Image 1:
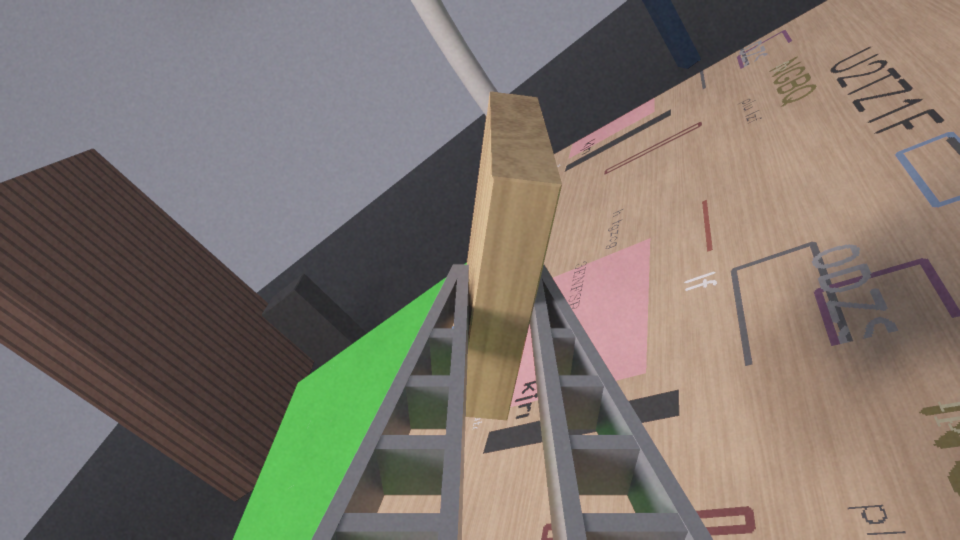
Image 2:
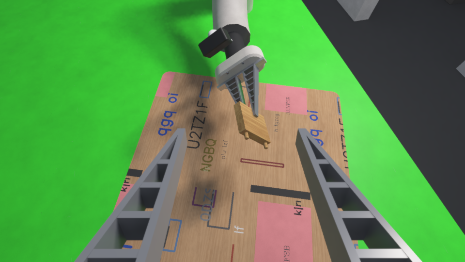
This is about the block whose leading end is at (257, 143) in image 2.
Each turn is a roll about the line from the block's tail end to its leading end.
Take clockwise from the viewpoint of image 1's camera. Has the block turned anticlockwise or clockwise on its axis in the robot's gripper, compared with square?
clockwise

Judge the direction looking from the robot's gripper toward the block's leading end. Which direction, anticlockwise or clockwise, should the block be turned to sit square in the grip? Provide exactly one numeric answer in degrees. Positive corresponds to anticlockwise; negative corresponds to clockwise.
+7

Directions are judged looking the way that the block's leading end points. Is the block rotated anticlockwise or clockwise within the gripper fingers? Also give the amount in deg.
clockwise, 7°
